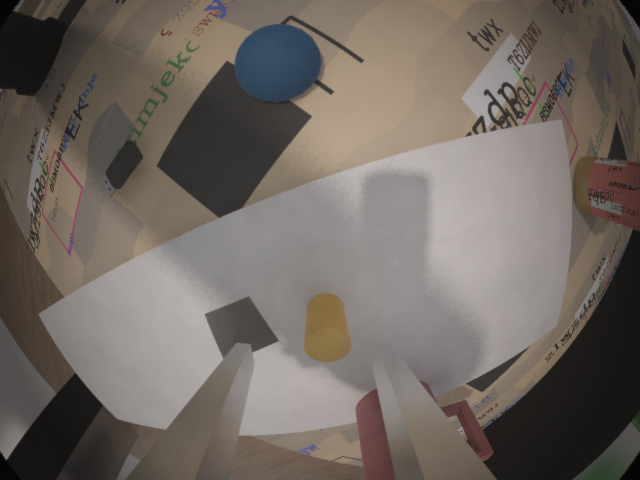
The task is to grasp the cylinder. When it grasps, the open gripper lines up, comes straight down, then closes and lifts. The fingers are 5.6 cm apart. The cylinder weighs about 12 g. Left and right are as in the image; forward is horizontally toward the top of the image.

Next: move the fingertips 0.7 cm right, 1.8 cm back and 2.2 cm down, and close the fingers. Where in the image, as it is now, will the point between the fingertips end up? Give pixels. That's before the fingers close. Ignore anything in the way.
(326, 350)

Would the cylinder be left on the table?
Yes.

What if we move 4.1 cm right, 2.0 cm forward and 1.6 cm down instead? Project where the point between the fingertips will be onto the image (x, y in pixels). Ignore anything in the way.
(396, 298)

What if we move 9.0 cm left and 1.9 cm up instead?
(129, 358)

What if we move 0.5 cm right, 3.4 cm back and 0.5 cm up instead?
(323, 404)
